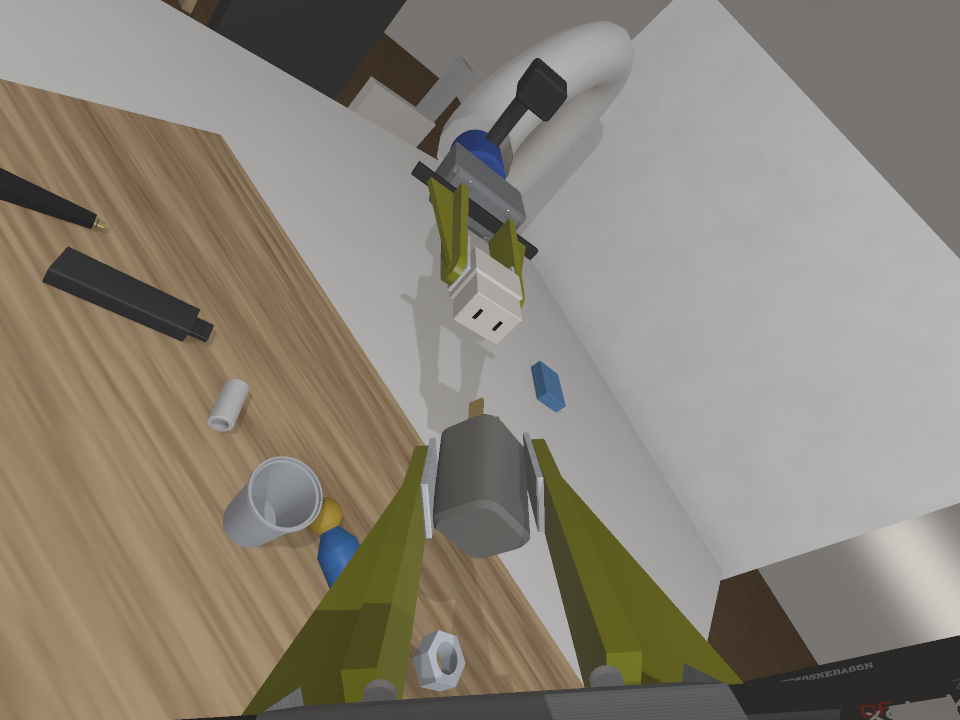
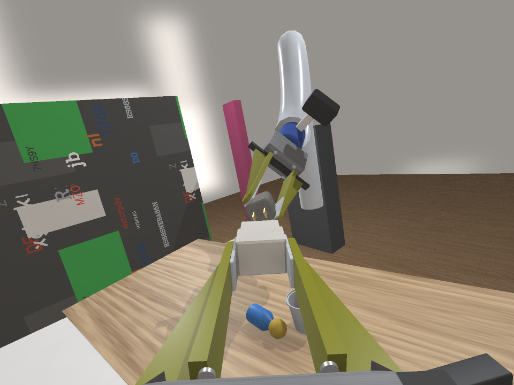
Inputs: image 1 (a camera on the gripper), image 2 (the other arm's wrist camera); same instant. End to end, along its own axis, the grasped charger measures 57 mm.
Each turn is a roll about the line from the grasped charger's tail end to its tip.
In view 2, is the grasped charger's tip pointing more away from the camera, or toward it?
toward
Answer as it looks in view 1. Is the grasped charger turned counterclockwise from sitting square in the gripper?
yes
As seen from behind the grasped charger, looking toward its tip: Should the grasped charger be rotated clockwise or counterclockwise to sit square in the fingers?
clockwise
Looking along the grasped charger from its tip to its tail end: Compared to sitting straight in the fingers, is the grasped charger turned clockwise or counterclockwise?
clockwise
